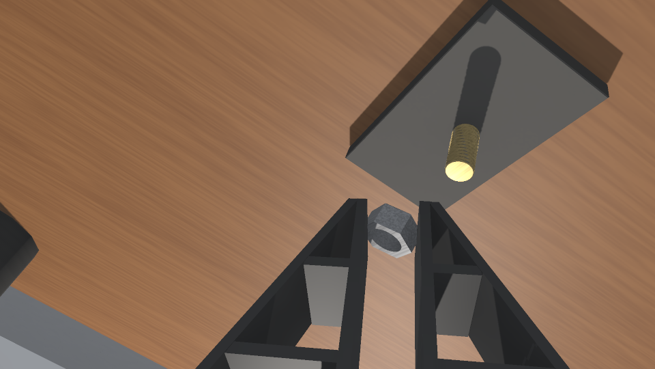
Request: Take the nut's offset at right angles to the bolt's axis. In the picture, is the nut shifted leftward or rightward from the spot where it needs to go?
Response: It's shifted leftward.

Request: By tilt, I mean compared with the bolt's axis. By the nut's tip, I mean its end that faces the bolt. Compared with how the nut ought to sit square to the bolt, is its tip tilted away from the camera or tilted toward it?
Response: Toward it

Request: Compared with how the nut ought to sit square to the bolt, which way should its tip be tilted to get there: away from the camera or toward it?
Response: Away from the camera

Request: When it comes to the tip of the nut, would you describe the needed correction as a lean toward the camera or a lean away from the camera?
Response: Away

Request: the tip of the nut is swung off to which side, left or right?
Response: right

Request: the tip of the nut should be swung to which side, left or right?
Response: left

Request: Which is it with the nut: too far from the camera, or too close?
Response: Too far from the camera, 6.5 mm.

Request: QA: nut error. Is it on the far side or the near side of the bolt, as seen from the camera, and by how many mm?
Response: Far side, 6.5 mm

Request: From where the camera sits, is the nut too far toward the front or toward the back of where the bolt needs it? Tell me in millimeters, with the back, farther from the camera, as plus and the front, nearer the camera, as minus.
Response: +6.5 mm
